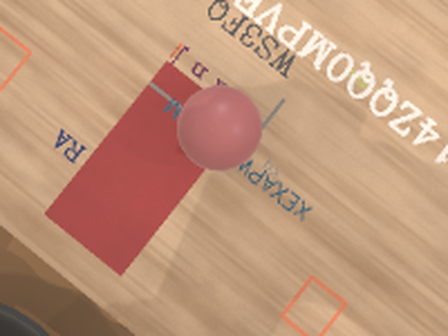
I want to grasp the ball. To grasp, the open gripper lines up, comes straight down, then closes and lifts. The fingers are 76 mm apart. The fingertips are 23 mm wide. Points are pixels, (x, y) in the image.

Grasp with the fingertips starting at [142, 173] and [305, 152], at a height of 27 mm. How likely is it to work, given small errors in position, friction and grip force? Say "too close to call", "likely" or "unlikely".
too close to call
